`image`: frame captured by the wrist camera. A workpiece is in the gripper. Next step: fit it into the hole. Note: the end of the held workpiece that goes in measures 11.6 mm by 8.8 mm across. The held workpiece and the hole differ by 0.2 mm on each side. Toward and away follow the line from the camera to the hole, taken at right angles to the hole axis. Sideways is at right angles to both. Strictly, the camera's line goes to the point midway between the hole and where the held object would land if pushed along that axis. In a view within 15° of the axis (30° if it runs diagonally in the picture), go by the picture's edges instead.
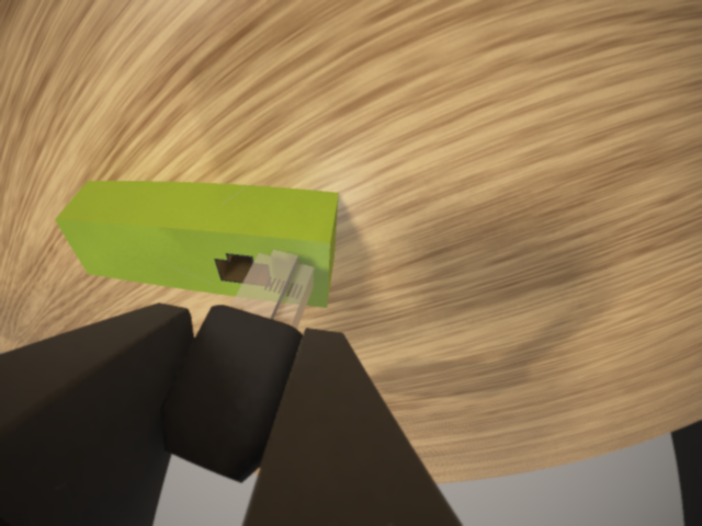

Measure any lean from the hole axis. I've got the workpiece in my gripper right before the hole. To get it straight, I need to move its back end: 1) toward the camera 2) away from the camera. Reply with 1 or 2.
1
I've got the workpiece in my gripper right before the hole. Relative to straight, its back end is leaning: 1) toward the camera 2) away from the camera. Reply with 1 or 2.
2
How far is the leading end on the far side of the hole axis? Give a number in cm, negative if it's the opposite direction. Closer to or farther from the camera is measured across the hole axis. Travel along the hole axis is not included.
-0.99
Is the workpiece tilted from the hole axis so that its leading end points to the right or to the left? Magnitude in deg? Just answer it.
right, 8°
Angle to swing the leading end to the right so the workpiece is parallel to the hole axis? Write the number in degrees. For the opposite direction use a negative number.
-8
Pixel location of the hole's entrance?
[243, 273]
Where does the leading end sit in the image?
[286, 269]
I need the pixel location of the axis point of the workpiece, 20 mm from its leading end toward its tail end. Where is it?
[248, 354]
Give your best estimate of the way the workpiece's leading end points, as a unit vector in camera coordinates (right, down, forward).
[0.24, -0.74, 0.63]
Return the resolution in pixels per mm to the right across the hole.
4.3
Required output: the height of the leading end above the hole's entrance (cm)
0.33 cm
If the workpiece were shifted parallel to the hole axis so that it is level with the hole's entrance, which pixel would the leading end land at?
[289, 258]
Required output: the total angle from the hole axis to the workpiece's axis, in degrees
9°
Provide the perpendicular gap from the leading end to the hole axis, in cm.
1.33 cm
